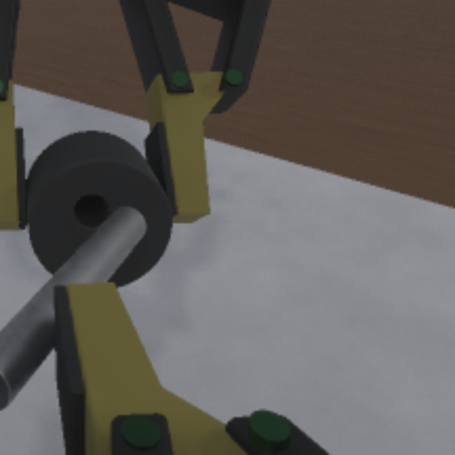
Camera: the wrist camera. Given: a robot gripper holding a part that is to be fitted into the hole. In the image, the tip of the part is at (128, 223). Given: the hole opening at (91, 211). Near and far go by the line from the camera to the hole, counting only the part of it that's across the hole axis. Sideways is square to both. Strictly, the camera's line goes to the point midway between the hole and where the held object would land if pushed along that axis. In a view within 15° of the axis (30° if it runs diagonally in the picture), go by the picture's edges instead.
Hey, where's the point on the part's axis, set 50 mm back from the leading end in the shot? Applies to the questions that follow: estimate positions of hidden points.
(23, 344)
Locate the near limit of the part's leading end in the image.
(124, 206)
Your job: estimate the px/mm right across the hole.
4.0
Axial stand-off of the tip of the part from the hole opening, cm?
0.67 cm
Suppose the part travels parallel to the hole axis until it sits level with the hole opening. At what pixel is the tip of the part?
(123, 210)
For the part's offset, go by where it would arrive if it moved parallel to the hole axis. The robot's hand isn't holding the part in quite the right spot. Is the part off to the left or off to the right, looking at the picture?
It's off to the right.
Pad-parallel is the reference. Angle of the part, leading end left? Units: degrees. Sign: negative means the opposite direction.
-32.5
